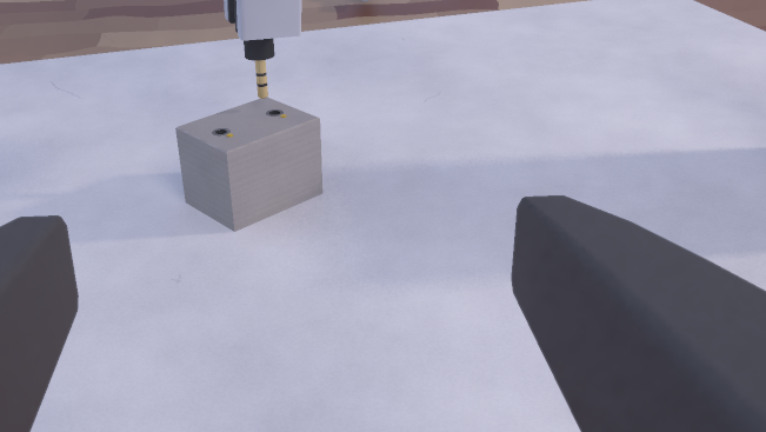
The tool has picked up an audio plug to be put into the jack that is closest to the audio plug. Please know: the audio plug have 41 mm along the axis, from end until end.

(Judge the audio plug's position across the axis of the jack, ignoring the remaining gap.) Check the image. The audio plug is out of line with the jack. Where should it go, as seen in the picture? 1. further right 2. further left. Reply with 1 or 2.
1
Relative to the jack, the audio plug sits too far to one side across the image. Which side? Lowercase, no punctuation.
left
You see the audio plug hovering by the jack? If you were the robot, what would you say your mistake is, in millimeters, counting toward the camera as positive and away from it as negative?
-3.4 mm
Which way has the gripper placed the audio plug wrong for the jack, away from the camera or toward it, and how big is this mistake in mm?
Away from the camera, 3.4 mm.
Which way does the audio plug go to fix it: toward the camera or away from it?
Toward the camera, 3.4 mm.
